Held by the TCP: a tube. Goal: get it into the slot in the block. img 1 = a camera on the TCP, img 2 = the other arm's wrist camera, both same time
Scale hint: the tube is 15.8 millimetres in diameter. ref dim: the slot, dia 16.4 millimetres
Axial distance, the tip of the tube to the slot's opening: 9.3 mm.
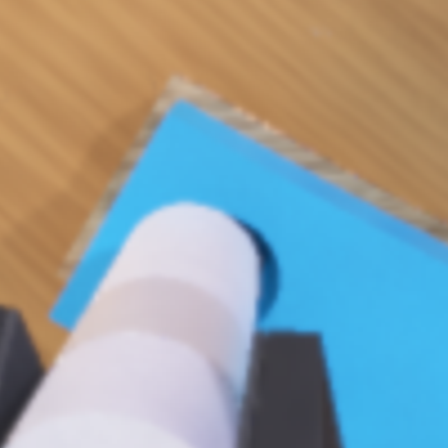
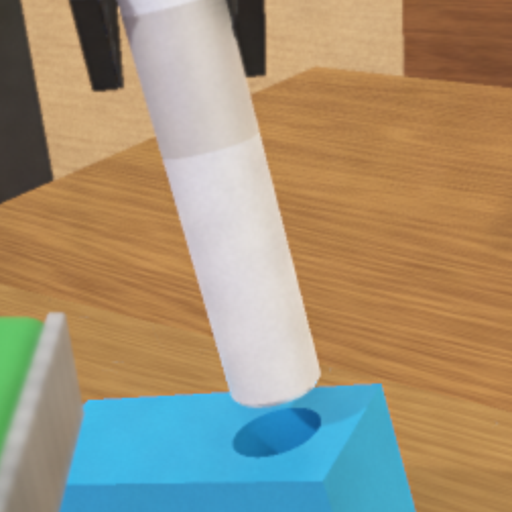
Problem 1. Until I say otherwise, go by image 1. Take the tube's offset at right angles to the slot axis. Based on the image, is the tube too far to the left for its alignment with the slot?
Yes
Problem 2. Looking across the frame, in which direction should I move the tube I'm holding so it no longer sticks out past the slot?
To the right.
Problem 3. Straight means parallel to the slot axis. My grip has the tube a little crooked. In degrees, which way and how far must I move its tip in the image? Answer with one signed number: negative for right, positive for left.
2°
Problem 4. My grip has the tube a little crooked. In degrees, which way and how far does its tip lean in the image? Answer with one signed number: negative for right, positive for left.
-2°
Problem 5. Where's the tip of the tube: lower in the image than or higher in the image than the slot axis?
Higher
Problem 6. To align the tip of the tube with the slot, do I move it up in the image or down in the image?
Down
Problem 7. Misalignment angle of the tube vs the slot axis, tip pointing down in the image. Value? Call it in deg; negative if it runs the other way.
-3
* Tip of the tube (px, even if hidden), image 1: [191, 267]
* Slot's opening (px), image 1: [213, 276]
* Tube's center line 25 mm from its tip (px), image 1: [175, 314]
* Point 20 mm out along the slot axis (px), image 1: [211, 304]
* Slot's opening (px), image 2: [276, 431]
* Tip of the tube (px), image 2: [277, 388]
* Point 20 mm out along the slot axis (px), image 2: [244, 331]
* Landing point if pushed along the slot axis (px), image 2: [291, 434]
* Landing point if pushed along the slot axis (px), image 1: [193, 256]
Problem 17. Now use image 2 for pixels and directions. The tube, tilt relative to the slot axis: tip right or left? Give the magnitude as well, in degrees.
Left, 2°
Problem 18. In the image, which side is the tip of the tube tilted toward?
Left
